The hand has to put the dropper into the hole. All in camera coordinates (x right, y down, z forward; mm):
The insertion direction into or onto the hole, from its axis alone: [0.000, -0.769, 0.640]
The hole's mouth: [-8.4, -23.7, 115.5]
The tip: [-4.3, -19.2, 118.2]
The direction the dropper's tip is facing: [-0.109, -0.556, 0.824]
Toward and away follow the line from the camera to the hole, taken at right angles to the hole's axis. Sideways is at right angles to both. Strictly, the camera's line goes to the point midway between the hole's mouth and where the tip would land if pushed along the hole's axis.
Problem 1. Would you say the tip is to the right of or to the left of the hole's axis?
Right
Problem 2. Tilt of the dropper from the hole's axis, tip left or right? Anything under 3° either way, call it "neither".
Left
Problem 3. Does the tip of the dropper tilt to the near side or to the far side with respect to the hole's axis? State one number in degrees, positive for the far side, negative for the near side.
17
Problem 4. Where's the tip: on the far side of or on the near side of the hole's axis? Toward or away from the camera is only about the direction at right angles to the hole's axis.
Far side
